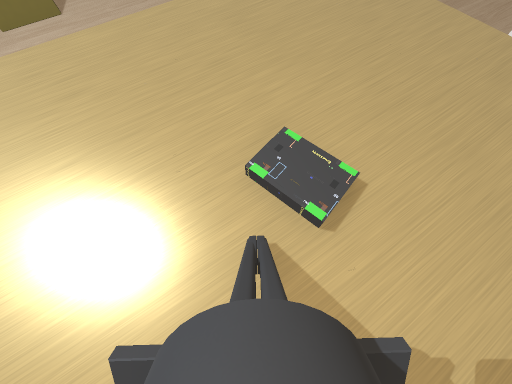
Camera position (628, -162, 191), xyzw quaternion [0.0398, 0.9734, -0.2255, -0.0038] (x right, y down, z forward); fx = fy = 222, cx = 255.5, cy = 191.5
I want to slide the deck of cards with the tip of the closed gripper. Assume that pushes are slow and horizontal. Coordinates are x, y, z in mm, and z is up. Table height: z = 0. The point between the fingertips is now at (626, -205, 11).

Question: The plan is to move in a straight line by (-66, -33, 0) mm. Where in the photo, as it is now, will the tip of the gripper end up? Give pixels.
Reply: (327, 197)

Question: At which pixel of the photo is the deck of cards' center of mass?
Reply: (300, 173)

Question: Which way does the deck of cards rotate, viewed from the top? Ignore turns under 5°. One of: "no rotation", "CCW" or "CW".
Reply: CCW
